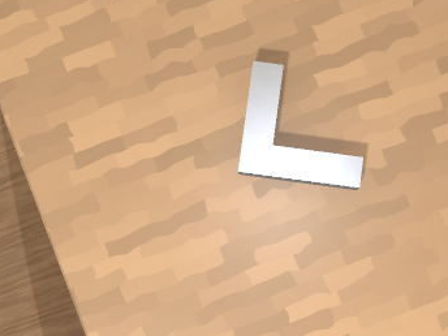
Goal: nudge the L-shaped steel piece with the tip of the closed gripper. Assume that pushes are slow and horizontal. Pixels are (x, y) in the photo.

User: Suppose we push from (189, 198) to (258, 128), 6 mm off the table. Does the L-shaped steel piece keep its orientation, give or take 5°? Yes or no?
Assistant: No
